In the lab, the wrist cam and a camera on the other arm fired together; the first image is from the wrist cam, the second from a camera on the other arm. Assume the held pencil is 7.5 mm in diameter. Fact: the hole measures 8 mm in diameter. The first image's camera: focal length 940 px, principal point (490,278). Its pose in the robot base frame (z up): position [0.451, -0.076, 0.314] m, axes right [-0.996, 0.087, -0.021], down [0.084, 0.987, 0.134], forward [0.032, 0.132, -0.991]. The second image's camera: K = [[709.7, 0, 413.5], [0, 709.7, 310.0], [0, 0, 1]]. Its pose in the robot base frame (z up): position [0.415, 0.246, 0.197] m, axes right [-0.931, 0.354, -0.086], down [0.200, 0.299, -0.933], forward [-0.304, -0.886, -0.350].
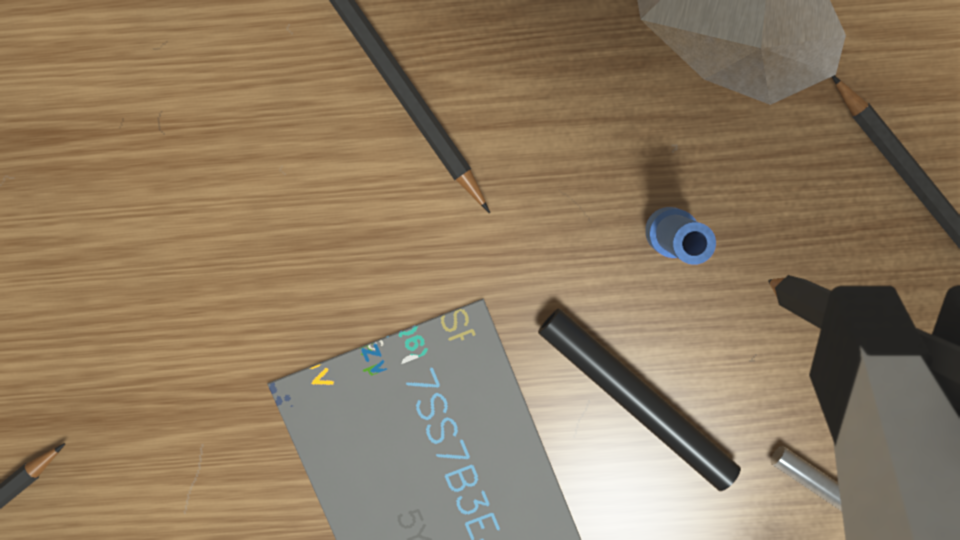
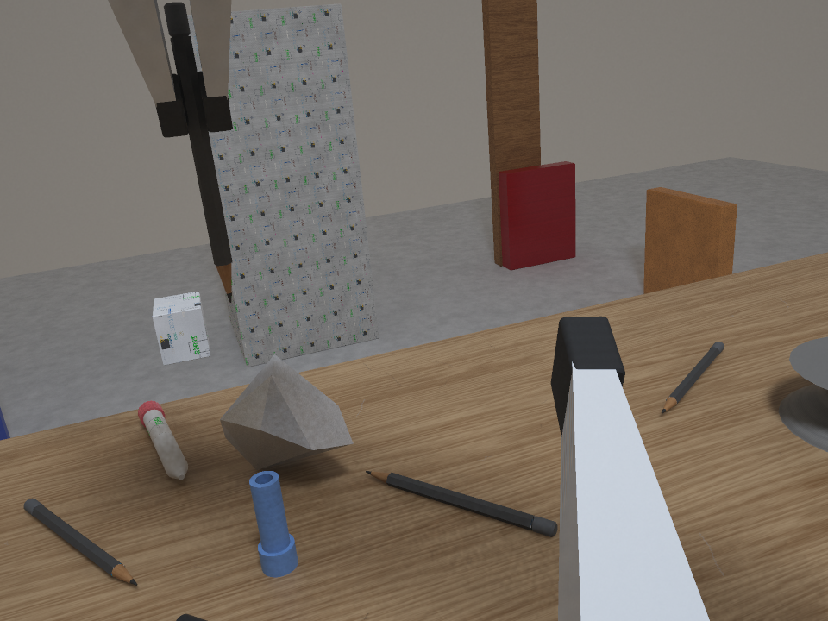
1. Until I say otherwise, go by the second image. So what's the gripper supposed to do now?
It's lined up and straight, so slide it straight in.

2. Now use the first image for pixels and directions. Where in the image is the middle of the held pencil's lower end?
(769,280)

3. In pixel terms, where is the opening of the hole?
(694,243)

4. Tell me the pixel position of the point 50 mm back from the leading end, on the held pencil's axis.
(849,321)

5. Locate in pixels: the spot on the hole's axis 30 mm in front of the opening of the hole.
(715,253)

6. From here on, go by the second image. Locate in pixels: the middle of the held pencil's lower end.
(230,302)

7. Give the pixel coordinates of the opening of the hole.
(263,479)

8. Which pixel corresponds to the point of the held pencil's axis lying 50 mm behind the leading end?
(207,181)

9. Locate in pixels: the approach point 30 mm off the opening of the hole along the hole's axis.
(252,421)

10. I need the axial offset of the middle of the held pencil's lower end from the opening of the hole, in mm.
86.0 mm

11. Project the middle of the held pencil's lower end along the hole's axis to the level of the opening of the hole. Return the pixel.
(264,478)

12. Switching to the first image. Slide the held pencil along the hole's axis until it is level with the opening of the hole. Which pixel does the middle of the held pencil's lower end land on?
(695,243)
